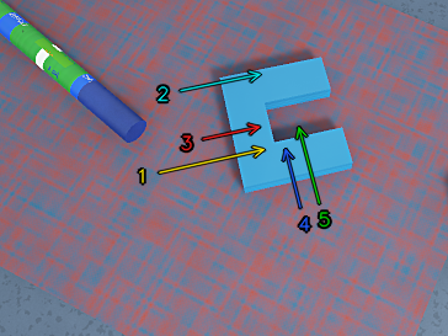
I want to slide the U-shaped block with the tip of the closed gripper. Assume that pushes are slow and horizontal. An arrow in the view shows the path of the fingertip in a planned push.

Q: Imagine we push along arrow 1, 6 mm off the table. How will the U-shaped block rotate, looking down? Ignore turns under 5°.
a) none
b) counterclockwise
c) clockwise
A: b

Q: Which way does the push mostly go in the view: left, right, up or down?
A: right

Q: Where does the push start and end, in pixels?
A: From [159, 172] to [263, 149]
